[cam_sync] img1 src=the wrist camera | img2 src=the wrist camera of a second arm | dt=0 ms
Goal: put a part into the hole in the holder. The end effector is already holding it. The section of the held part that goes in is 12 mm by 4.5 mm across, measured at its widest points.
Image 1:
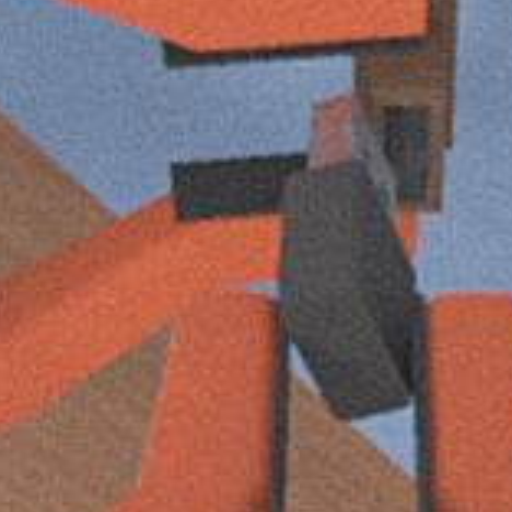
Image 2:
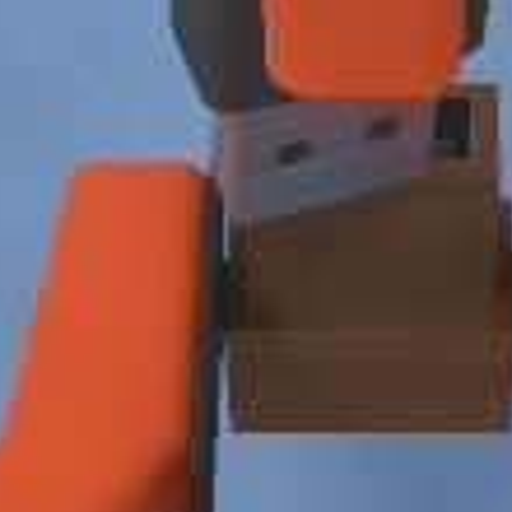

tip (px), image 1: (354, 142)
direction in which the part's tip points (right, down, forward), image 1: [0.01, -0.68, 0.73]
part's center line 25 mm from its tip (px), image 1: (347, 325)
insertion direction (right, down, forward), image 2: [0.00, 0.68, 0.73]
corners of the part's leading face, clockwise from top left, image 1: (310, 102), (354, 90), (396, 180), (354, 191)
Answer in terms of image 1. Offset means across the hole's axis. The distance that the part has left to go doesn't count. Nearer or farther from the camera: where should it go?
farther
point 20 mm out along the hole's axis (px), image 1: (410, 289)
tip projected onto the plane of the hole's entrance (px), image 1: (354, 131)
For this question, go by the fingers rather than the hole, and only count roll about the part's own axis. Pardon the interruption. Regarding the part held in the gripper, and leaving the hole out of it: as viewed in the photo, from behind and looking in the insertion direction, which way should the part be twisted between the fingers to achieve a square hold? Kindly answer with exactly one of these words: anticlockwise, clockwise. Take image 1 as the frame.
clockwise
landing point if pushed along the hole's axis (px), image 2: (321, 194)
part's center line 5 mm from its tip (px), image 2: (323, 119)
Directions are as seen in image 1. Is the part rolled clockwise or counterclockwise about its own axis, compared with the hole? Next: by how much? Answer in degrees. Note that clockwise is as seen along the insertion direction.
counterclockwise, 20.6°
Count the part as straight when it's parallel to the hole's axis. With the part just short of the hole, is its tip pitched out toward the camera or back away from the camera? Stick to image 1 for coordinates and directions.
Out toward the camera
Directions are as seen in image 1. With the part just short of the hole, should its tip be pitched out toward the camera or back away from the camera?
Back away from the camera
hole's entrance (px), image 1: (406, 155)
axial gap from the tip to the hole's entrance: 2 mm
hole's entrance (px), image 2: (371, 127)
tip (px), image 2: (320, 175)
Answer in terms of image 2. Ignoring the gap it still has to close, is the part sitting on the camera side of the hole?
Yes
